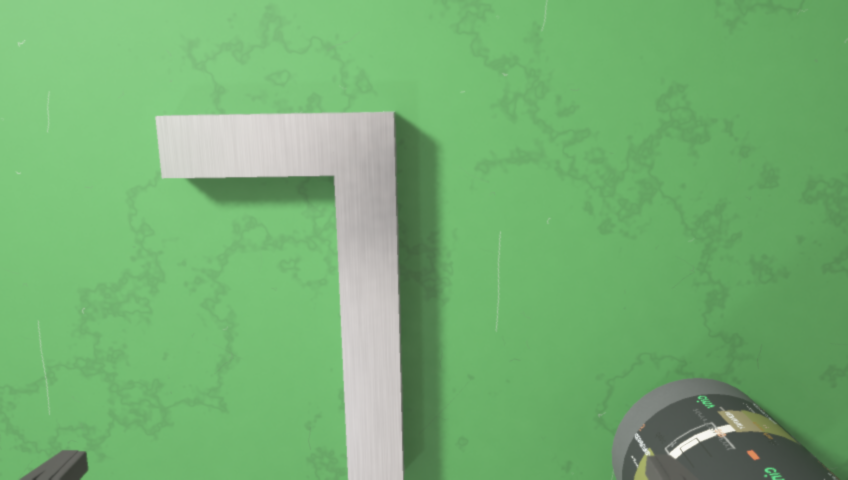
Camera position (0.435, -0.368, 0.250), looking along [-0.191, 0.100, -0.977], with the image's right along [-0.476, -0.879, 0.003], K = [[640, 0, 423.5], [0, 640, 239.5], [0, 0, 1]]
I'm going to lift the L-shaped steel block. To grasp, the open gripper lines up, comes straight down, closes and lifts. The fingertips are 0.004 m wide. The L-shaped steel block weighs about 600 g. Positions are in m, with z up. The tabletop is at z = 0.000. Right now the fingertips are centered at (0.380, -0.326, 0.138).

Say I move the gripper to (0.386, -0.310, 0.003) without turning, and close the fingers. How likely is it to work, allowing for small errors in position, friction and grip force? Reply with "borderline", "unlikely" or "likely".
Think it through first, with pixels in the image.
Open fingertips: (219, 278) and (489, 280)
Their height above the table: 0.003 m
Way in: clear.
The fingers overlap it by 0.013 m from their tips.
Width at the pads: 0.021 m
Once gripped, the pads press on it head-on.
Weight: about 600 g
Center of mass: (337, 263), 0.015 m horizontally from the middle of where it's gripped
The pads can hold that.
Answer: likely

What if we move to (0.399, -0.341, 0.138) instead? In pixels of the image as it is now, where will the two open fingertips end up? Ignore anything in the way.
(94, 341) and (675, 345)
